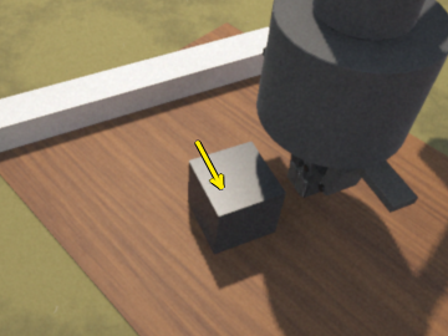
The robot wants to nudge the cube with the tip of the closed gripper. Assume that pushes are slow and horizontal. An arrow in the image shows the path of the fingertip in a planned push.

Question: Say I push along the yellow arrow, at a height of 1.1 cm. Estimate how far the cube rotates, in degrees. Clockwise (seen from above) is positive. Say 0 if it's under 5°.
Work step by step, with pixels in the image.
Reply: The push goes from [197, 142] to [221, 186].
In the image, it goes mostly down.
The center of mass is at [233, 197]. Projected to the push's height, it's at [231, 206].
The push's line passes through the center of mass.
Pushing down, through the center of mass, slides it with almost no turn.
Answer: 0
